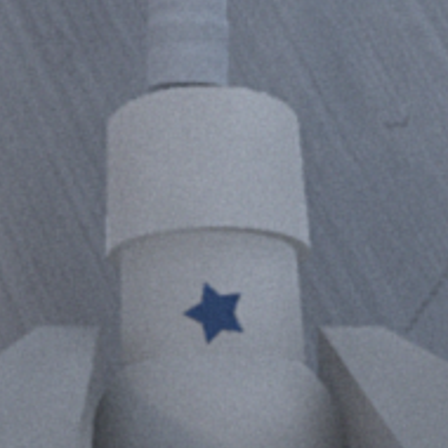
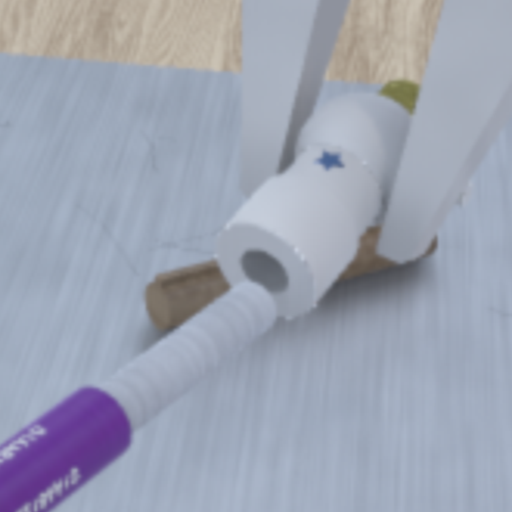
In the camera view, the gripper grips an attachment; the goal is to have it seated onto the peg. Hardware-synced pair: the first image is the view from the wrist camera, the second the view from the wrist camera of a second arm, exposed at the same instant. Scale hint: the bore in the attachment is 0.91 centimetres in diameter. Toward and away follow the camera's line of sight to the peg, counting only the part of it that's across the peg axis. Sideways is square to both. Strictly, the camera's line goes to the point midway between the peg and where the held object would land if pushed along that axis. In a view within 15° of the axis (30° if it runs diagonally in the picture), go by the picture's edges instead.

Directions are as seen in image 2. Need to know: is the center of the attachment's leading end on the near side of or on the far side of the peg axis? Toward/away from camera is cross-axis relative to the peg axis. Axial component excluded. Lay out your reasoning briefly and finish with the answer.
Image 2: leading end at [264, 271], peg at [253, 306]
Image 1: leading end at [201, 125], peg at [187, 89]
Let g be the gap along the axis, d the offset away from image 2's camera, and s the offset downward in image 2
s ≈ -3.4 mm
In image 2 it looks 4.7 mm out along the axis: 0.67 g - 0.75 d - 0.01 s = 4.7
In image 1 it looks 3.6 mm out along the axis: 0.98 g + 0.15 d + 0.1 s = 3.6
Solving: g = 4.4 mm, d = -2.3 mm
Answer: near side
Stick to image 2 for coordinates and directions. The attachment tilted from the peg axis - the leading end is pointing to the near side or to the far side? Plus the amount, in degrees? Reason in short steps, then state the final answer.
Leading end at [264, 271]
30 mm back along its center line: [356, 165]
If it were straight, that would be at [355, 204]
The difference has a component of 27.2 px to the near side
At about 4.67 px/mm, that's 27.2 / 4.67 = 5.8 mm
Its tail end leans asin(5.8 / 30) = 11° that way, so its leading end points to the far side
Answer: far side, 11 deg
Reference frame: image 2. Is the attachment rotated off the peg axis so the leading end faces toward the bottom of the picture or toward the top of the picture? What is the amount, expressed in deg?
down, 10 deg
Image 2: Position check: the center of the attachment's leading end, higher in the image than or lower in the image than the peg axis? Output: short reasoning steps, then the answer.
Leading end at [264, 271], peg at [253, 306]
Gap along the axis ≈ 4.4 mm
Pushed straight on, it lands at [250, 282]
Its miss has a component of 21.3 px toward the top of the picture
Scale that way ≈ 6.25 px/mm
Offset = 21.3 / 6.25 = 3.4 mm
Answer: higher
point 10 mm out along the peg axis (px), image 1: [187, 183]
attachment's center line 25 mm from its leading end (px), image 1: [213, 383]
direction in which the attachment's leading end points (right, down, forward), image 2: [-0.52, 0.63, -0.58]
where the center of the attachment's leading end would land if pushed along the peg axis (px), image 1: [201, 82]
